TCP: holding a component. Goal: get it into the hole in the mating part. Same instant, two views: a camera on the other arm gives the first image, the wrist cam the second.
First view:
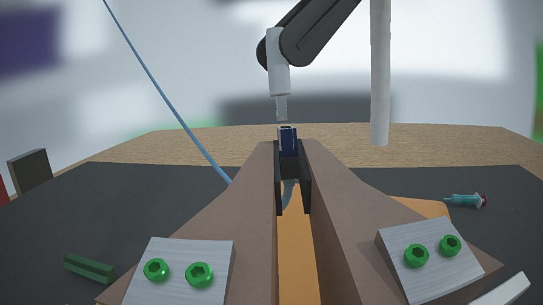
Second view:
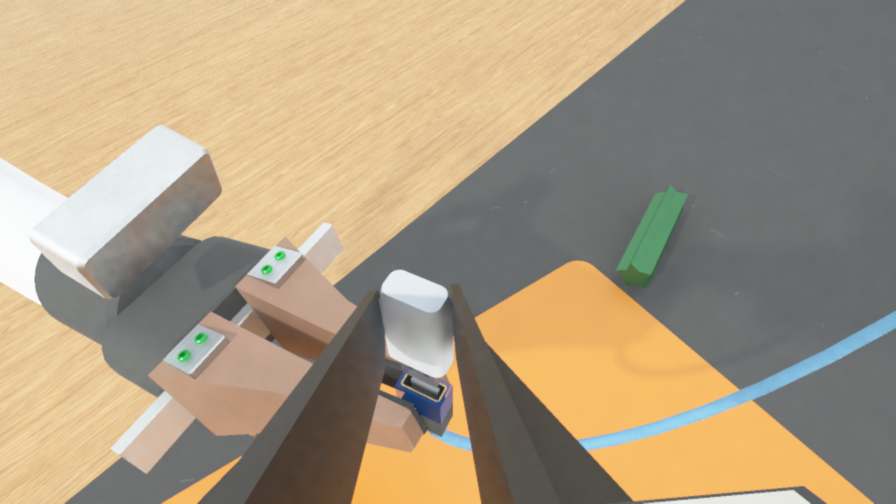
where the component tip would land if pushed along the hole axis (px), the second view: (423, 379)
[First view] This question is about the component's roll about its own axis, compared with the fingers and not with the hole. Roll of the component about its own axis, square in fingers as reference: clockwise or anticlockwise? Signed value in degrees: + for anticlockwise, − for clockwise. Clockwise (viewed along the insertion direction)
-32
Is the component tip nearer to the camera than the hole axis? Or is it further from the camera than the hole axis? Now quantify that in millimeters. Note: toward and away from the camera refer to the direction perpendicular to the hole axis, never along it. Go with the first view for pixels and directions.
1 mm nearer
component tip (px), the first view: (281, 120)
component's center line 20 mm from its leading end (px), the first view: (278, 79)
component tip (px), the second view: (422, 374)
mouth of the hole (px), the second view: (423, 385)
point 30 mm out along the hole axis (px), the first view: (281, 66)
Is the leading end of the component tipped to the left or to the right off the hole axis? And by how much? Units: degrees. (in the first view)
0°
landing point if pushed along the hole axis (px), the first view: (282, 127)
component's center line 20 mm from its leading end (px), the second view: (419, 340)
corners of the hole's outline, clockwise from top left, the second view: (410, 370), (445, 387), (438, 401), (401, 383)
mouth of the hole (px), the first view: (285, 127)
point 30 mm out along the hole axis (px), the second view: (419, 335)
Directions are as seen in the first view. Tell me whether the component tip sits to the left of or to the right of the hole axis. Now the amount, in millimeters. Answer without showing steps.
2 mm left
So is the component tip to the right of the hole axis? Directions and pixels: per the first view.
no
